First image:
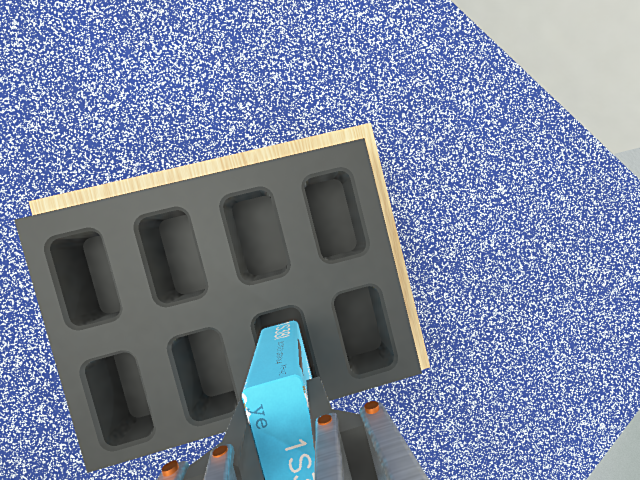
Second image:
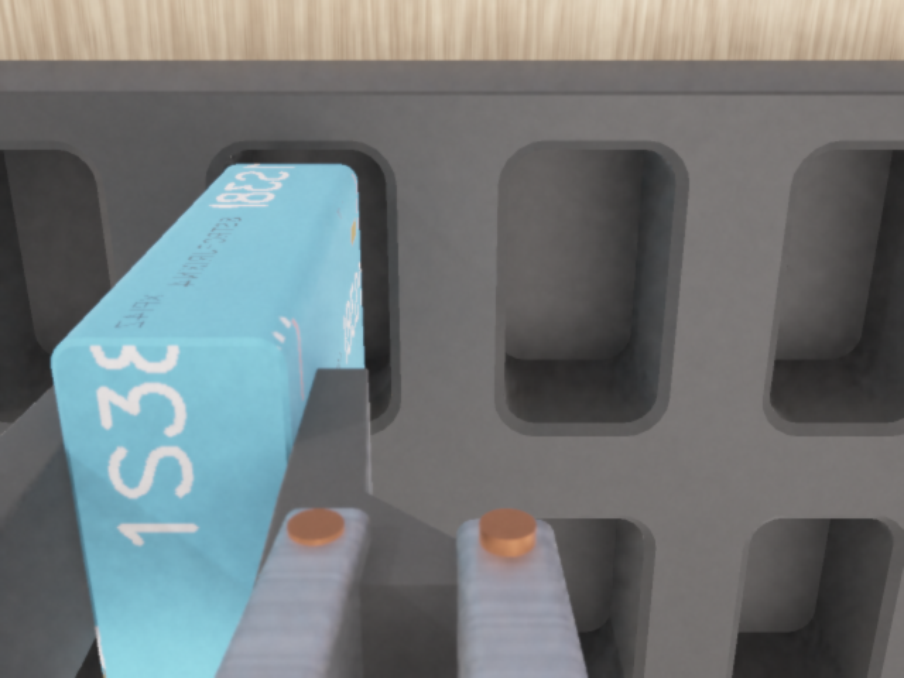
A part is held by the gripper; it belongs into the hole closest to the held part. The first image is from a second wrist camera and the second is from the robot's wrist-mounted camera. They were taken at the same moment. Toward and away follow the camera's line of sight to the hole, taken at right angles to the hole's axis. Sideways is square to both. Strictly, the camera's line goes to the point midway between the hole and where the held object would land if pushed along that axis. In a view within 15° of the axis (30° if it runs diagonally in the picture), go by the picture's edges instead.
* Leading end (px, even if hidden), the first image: (288, 361)
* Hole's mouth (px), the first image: (285, 353)
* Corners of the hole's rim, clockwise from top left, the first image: (251, 318), (298, 305), (319, 387), (273, 401)
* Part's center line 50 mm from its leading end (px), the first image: (287, 404)
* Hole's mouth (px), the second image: (307, 297)
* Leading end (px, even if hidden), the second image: (297, 295)
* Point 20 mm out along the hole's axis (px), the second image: (290, 339)
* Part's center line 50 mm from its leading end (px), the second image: (240, 428)
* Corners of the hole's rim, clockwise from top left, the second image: (213, 151), (384, 151), (391, 427), (238, 427)
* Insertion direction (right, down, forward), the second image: [0.00, -0.38, 0.93]
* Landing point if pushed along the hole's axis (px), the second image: (302, 282)
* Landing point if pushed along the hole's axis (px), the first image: (288, 357)
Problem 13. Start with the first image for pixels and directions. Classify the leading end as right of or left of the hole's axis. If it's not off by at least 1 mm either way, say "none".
Right
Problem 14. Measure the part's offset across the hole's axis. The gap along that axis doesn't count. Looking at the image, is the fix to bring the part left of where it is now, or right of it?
The fix is to bring it left.
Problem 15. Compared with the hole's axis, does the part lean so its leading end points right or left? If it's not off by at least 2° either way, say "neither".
neither
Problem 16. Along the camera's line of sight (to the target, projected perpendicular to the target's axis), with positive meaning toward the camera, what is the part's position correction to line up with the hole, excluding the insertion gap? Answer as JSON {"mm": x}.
{"mm": 2}
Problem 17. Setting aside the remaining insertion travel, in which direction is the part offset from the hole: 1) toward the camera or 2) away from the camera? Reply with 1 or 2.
2
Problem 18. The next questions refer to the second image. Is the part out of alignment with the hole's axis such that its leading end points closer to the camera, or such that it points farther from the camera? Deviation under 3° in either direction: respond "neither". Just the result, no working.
neither
